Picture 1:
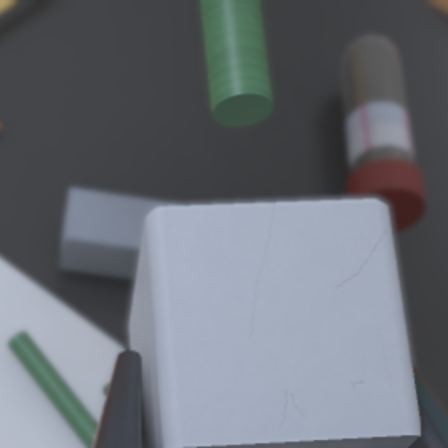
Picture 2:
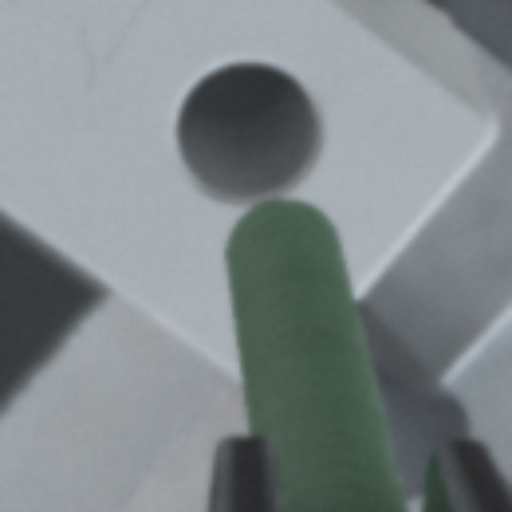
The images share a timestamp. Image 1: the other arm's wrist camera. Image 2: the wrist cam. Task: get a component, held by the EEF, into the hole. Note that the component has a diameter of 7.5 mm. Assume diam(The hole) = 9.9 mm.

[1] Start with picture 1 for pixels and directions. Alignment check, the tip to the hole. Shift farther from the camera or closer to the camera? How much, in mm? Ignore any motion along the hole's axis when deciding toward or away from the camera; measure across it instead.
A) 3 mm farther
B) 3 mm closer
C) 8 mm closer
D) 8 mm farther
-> A

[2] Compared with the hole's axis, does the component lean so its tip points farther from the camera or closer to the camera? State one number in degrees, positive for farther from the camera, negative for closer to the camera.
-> -1
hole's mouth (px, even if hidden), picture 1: (263, 253)
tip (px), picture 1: (242, 110)
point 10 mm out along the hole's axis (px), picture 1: (255, 178)
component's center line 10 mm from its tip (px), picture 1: (234, 40)
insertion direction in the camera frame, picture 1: [0.07, 0.96, -0.28]
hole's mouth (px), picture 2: (246, 131)
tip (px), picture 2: (283, 253)
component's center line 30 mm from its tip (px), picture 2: (320, 445)
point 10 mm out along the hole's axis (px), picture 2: (256, 178)
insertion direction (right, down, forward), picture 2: [-0.02, -0.44, 0.90]
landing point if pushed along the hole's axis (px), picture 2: (263, 163)
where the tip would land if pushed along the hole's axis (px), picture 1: (257, 245)
